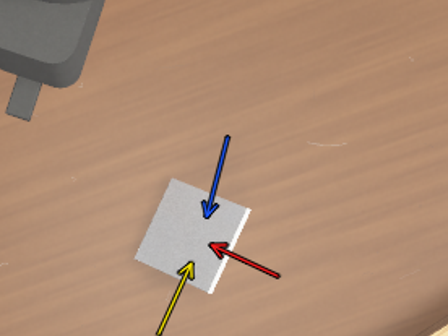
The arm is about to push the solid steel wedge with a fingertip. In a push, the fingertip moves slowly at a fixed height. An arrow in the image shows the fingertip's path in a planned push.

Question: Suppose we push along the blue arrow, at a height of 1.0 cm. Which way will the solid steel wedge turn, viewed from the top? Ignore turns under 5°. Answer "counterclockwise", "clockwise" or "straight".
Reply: straight
